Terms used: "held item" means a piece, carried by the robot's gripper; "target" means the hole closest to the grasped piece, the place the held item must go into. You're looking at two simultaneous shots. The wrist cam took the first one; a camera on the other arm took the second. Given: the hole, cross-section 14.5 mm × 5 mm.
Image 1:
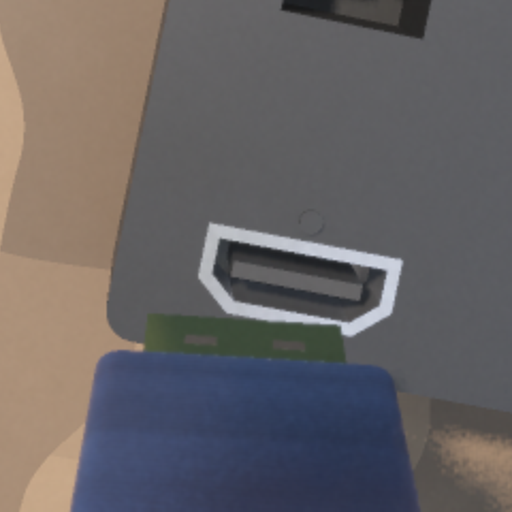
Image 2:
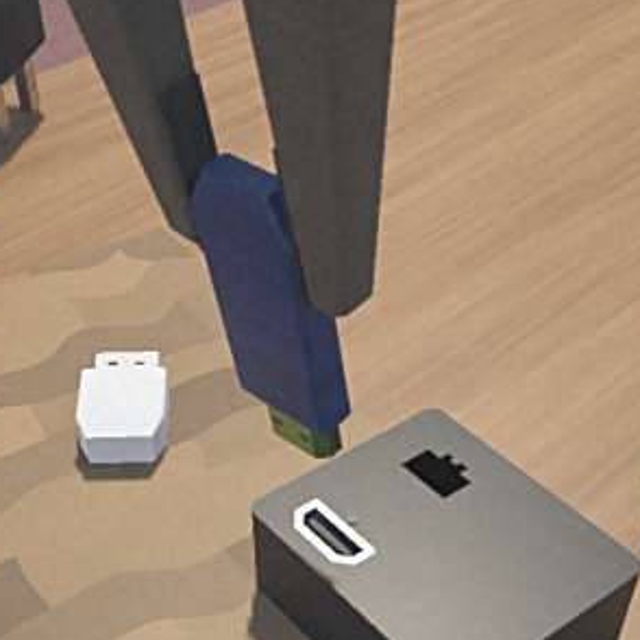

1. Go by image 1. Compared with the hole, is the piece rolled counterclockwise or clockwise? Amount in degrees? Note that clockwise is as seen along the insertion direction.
8 deg counterclockwise
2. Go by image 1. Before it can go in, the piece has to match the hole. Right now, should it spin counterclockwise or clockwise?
clockwise
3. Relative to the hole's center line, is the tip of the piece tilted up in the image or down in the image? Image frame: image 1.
up
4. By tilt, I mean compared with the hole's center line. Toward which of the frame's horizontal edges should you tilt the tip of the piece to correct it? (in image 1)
Toward the bottom edge
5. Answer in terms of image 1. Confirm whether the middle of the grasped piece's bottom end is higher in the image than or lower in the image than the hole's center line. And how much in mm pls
0.2 mm lower
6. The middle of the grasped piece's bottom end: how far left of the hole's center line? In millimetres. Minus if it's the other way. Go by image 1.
5.7
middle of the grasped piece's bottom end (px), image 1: x=242, y=346
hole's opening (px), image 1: x=297, y=283
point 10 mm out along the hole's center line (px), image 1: x=308, y=311
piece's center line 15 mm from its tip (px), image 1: x=243, y=446
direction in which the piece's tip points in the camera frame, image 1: [-0.03, -0.23, 0.97]
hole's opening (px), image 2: x=329, y=534
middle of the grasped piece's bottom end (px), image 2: x=303, y=438
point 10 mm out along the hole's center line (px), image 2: x=330, y=493
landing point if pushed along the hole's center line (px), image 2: x=305, y=520
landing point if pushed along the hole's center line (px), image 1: x=230, y=286
